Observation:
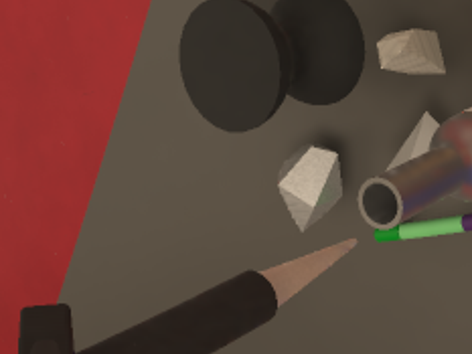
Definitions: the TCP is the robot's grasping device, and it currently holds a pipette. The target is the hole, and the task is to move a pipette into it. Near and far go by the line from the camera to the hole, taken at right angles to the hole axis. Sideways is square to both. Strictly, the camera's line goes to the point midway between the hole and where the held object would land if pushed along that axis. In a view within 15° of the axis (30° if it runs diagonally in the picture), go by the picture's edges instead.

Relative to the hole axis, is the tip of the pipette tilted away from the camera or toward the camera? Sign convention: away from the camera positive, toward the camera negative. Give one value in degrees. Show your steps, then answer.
Tip at (354, 241)
50 mm back along its center line: (198, 327)
If it were straight, that would be at (198, 320)
The difference has a component of 2.9 px away from the camera
At about 3.39 px/mm, that's 2.9 / 3.39 = 0.9 mm
Its tail end leans asin(0.9 / 50) = 1° that way, so its tip points toward the camera
So: -1
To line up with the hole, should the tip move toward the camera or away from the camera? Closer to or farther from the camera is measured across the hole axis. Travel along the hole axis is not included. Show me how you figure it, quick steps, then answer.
Tip at (354, 241), hole at (379, 203)
Gap along the axis ≈ 20.2 mm
Pushed straight in, it lands at (400, 216)
Its miss has a component of 13.4 px toward the camera
Scale that way ≈ 3.28 px/mm
Offset = 13.4 / 3.28 = 4.1 mm
So: Away
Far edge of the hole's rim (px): (365, 211)
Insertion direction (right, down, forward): [0.82, -0.20, 0.54]
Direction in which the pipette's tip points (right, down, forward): [0.82, -0.23, 0.53]
